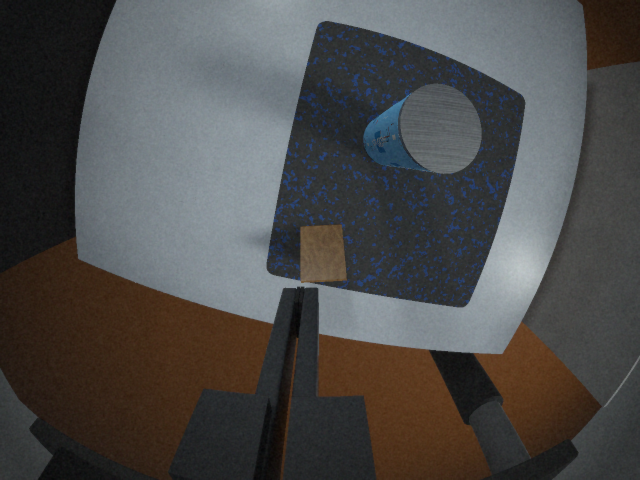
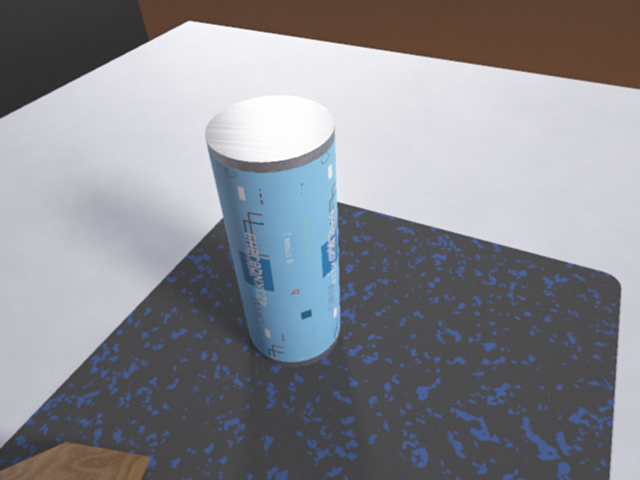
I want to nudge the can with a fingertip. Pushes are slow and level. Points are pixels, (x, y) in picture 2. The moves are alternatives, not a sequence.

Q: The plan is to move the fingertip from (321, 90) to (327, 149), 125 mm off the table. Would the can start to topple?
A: Yes.

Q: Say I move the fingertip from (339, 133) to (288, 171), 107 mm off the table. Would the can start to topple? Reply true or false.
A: true
